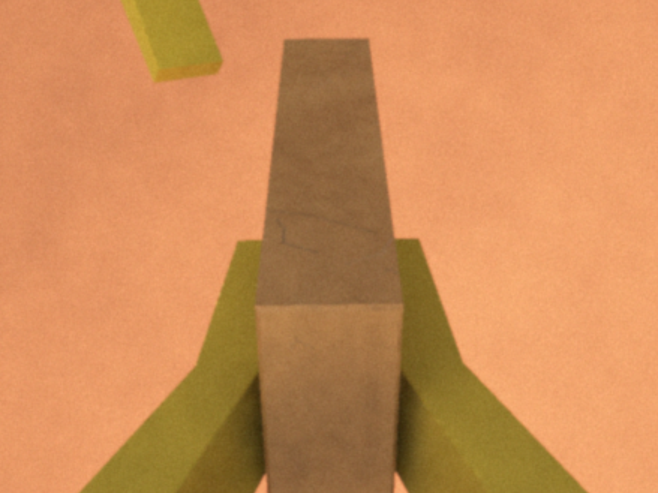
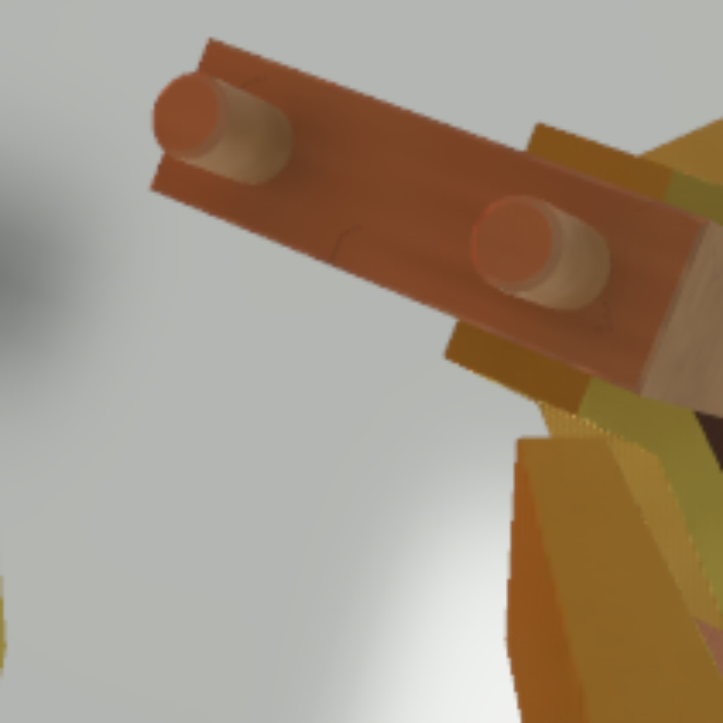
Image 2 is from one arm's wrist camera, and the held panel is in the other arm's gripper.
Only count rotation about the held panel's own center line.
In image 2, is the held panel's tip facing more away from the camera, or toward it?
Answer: toward
